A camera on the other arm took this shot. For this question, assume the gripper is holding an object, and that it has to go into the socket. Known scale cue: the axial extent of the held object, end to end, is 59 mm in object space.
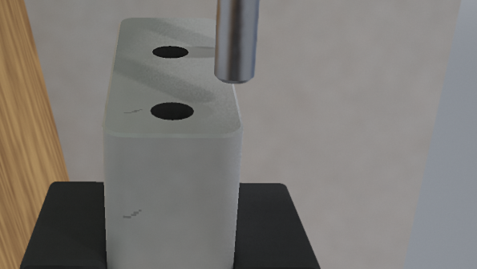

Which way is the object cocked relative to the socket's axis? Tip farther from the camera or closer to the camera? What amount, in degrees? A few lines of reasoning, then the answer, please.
If it were straight, the object would be seen about 71° from end-on
It's seen about 73° from end-on
Its tail end leans 73 - 71 = 2° farther from the camera, so its tip points closer to the camera
Answer: 2° closer

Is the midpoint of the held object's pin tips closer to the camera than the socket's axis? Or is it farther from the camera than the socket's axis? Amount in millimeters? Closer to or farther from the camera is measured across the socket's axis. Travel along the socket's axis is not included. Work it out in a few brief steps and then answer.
Tip at [233, 52], socket at [171, 78]
Gap along the axis ≈ 3.3 mm
Pushed straight in, it lands at [231, 78]
Its miss has a component of 2.3 px farther from the camera
Scale that way ≈ 3.06 px/mm
Offset = 2.3 / 3.06 = 0.8 mm
Answer: 0.8 mm farther

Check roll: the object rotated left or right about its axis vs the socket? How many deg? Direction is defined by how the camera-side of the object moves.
4° left

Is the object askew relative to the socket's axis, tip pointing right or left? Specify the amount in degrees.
0°

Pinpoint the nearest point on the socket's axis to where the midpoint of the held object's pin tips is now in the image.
[171, 52]
